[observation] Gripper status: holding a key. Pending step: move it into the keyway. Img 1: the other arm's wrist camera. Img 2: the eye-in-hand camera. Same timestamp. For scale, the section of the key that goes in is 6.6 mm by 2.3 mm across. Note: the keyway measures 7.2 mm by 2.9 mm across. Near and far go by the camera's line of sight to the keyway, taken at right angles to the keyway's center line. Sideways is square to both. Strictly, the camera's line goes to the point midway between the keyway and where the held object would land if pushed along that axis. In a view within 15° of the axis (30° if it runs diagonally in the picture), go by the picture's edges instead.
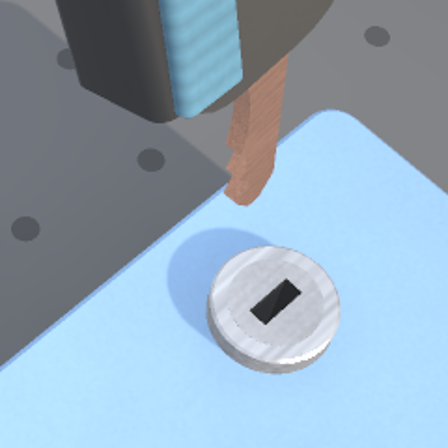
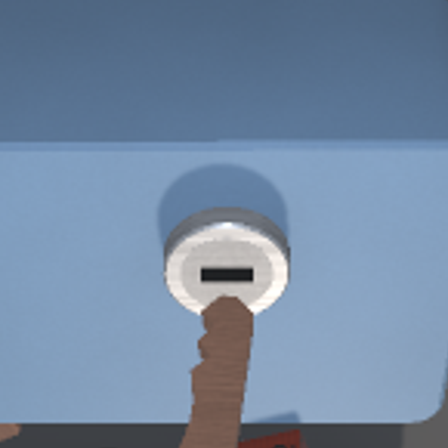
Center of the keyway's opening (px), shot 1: (275, 301)
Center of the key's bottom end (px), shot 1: (246, 195)
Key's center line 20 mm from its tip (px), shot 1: (254, 101)
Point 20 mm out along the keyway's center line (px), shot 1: (308, 225)
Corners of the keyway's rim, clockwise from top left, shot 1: (248, 310), (286, 278), (302, 292), (265, 325)
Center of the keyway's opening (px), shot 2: (226, 274)
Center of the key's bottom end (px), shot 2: (229, 303)
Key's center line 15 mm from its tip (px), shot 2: (215, 386)
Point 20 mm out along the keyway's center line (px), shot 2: (227, 382)
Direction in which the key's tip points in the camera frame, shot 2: [0.13, -0.70, 0.70]
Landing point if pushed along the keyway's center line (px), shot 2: (228, 222)
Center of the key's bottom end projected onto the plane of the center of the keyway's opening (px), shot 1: (227, 255)

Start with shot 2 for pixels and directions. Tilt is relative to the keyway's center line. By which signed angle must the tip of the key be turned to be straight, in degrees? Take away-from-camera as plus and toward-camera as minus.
-4°

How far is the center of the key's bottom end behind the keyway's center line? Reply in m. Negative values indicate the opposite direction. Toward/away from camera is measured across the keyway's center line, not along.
-0.0090

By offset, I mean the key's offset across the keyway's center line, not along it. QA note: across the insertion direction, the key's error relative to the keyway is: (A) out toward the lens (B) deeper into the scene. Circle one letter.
A

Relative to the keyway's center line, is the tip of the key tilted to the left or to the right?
Right

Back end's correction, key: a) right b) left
a

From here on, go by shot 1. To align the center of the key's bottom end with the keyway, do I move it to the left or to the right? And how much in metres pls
0.0080 m right

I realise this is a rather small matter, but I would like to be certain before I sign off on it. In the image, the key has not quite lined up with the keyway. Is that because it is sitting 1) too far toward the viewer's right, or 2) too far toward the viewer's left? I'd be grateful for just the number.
2
